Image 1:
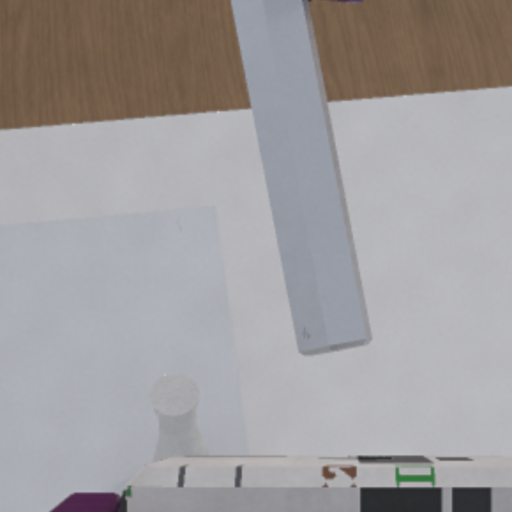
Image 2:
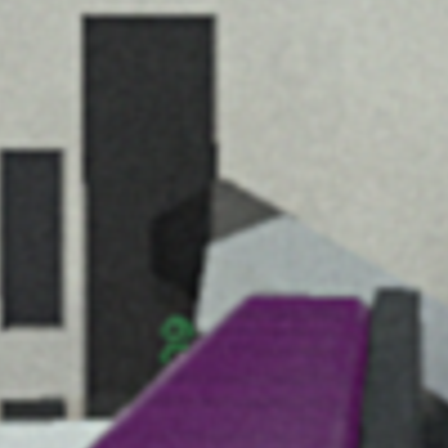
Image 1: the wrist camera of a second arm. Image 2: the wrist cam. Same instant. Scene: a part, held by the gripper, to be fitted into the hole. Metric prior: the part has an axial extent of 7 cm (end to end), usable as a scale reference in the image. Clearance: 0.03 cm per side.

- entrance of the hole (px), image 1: [355, 458]
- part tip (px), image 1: [336, 350]
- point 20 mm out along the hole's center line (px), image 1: [355, 281]
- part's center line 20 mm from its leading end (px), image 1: [303, 174]
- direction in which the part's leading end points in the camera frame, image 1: [0.19, 0.98, 0.04]
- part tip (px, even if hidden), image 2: [269, 294]
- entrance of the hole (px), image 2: [223, 260]
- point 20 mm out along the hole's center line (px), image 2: [237, 320]
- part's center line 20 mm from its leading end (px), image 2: [365, 357]
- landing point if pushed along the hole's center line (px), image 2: [259, 259]
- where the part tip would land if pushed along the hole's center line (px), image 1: [336, 458]

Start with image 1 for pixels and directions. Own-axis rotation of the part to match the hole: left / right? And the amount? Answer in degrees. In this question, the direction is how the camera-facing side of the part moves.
10 degrees right

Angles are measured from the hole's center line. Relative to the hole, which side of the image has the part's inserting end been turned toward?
Right

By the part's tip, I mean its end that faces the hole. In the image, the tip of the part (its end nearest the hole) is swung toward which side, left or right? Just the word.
right

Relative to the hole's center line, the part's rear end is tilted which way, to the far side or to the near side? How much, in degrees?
0 degrees

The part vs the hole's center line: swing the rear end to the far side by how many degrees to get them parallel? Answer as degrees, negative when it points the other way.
0
